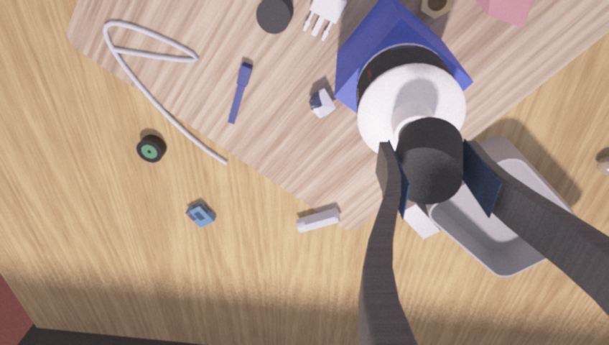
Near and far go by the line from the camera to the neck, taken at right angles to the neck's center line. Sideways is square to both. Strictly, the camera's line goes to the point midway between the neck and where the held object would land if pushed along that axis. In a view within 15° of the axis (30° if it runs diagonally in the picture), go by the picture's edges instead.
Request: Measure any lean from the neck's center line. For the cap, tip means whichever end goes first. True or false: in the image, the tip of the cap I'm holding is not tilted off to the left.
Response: True
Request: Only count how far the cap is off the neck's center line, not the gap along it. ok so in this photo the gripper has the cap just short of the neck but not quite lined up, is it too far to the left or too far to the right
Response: too far to the right
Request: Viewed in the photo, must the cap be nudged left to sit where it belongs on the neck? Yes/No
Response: Yes
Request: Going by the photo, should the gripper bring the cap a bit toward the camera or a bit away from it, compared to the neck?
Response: A bit away from the camera, 10.4 mm.
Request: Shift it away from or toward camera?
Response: Away
